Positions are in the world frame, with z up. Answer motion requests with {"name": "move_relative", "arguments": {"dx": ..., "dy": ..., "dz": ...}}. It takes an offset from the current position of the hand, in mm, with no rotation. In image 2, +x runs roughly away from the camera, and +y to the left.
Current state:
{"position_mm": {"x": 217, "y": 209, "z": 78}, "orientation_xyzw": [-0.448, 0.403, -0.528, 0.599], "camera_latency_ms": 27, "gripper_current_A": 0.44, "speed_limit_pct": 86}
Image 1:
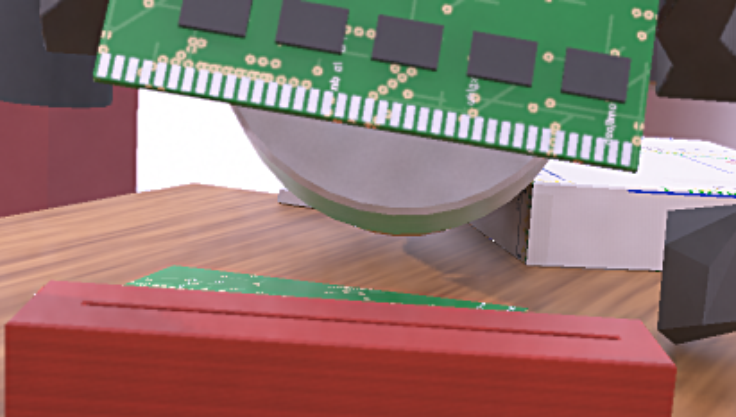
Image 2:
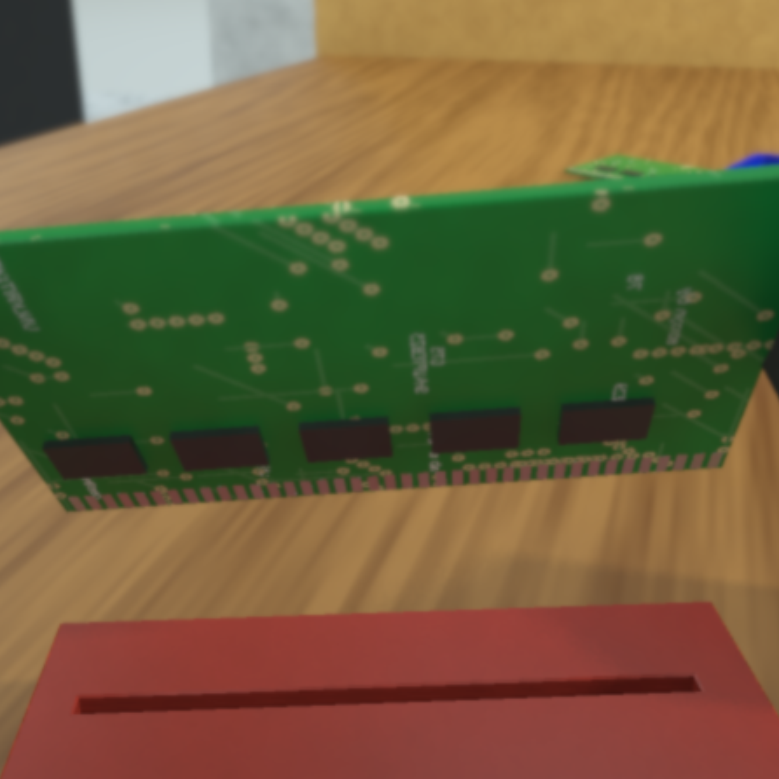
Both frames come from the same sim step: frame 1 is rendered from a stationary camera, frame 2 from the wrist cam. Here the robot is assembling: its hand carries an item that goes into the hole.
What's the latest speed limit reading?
86%
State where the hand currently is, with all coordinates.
{"x": 217, "y": 209, "z": 78}
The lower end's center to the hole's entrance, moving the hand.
{"name": "move_relative", "arguments": {"dx": -3, "dy": 0, "dz": -29}}
